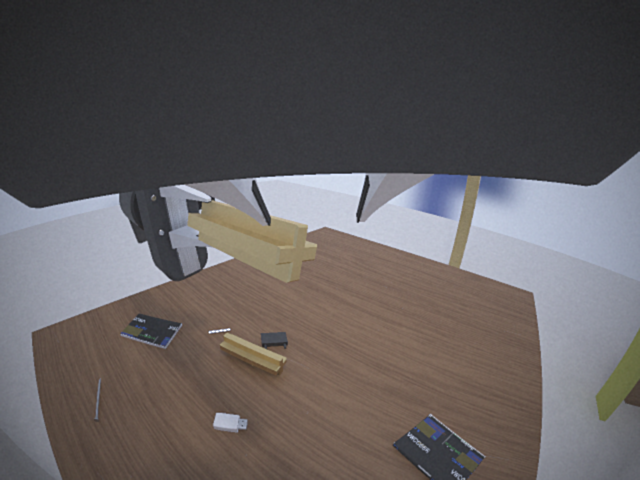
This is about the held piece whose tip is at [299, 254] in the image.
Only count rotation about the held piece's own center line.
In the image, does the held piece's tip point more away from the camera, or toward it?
Toward

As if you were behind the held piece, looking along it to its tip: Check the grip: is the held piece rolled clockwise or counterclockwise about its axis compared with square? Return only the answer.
Counterclockwise

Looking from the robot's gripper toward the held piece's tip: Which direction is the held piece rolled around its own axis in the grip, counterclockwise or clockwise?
Counterclockwise

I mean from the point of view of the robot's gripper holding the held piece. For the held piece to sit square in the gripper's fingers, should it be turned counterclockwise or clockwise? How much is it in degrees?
19 degrees clockwise

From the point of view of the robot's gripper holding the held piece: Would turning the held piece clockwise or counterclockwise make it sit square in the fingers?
Clockwise
